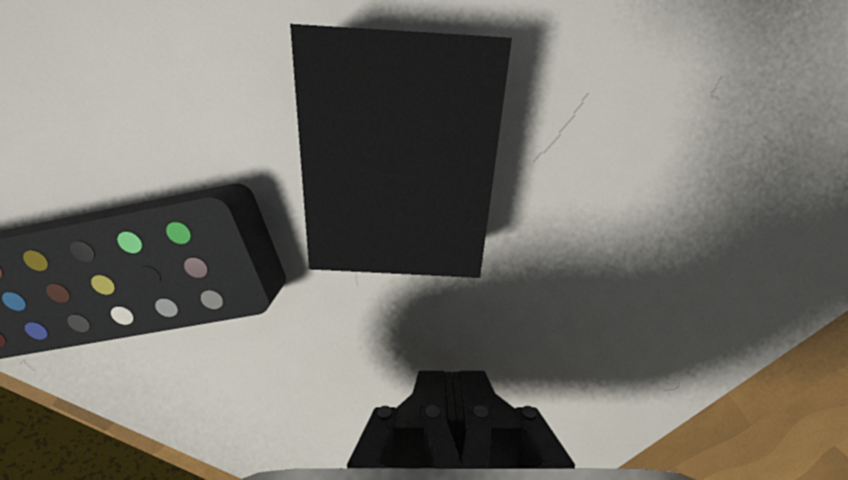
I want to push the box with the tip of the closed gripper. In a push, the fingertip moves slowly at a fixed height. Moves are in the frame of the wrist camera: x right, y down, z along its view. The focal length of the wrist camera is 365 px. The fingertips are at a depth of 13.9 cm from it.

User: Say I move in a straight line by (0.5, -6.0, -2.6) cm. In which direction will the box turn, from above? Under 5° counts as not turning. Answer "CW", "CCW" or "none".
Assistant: CCW
